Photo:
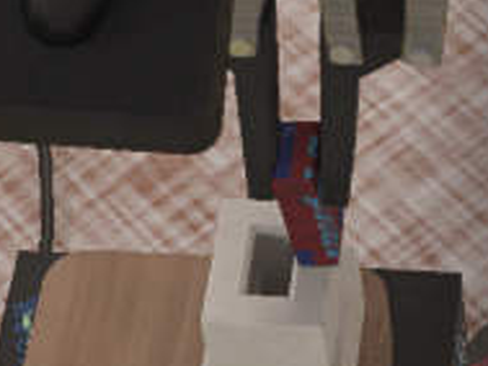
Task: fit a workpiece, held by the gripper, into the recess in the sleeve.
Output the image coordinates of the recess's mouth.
(271, 261)

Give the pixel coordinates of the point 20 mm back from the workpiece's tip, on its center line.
(305, 182)

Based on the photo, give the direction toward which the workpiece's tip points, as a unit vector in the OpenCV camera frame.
[0.19, 0.71, 0.68]

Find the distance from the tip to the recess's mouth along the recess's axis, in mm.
2.5 mm

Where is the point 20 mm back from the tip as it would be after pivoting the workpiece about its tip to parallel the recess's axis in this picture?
(314, 176)

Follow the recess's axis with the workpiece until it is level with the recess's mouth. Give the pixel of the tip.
(323, 244)

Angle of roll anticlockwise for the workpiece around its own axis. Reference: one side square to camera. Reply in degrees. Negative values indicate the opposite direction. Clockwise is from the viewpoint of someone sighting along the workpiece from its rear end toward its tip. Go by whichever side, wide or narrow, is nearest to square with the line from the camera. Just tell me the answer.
-20.6

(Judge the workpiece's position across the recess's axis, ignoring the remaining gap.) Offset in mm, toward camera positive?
-2.3 mm

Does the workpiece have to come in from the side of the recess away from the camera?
Yes

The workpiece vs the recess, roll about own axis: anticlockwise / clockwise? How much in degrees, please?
anticlockwise, 0.8 deg

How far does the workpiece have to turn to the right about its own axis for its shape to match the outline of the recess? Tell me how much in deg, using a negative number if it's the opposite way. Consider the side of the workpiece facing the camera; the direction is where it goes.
-0.8

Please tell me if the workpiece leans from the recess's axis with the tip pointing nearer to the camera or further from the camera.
further

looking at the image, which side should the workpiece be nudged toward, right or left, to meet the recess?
left

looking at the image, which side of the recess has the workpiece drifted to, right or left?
right
